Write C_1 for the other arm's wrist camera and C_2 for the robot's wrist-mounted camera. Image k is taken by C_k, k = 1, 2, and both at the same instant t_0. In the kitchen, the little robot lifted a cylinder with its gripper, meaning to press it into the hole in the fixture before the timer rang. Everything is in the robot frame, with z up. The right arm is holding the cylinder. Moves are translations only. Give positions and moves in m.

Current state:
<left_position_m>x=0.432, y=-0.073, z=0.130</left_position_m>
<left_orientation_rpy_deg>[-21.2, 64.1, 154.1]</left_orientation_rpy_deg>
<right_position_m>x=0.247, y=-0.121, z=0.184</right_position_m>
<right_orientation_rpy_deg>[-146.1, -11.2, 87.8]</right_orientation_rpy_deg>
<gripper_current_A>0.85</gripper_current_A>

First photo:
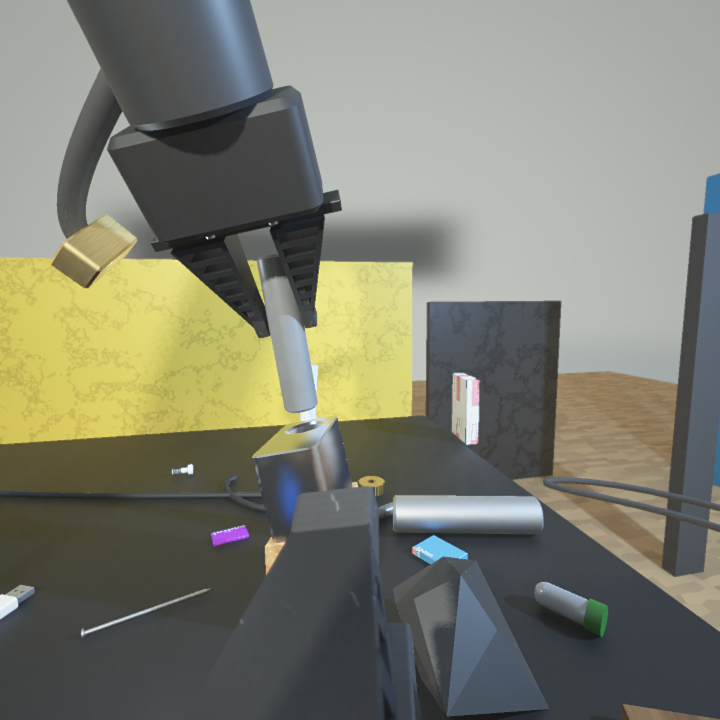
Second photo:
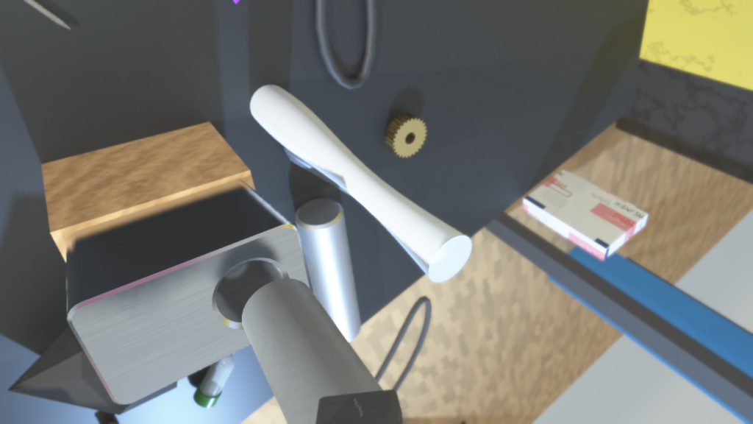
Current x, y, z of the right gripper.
x=0.247, y=-0.121, z=0.184
